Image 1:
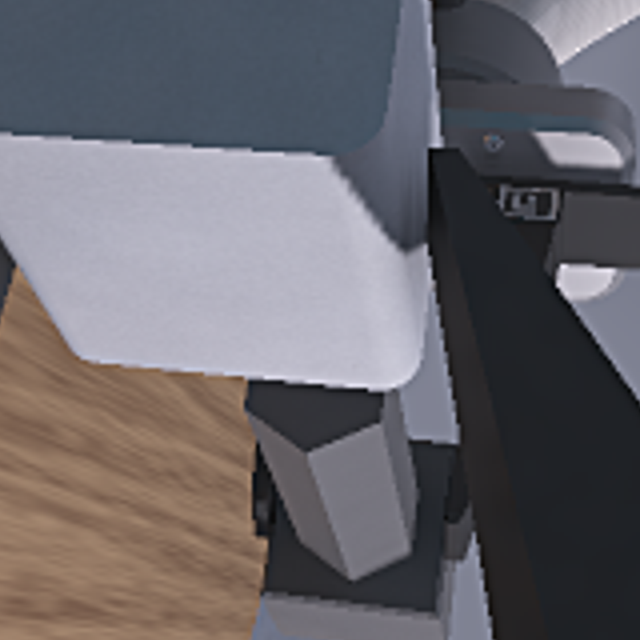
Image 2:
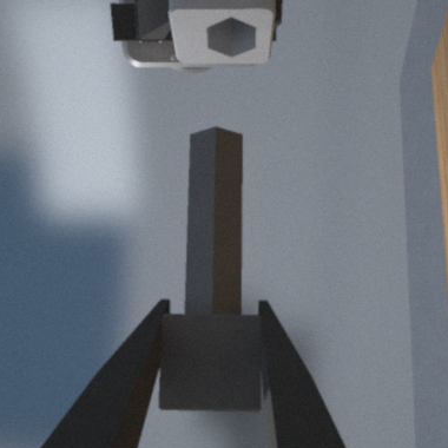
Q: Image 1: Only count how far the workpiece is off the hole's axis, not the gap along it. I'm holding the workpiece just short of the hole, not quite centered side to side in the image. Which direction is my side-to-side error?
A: Rightward.
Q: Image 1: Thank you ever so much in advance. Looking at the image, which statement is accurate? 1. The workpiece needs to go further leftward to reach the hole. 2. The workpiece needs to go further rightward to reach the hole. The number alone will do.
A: 1
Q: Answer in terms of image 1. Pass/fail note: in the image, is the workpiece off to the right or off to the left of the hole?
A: Off to the right
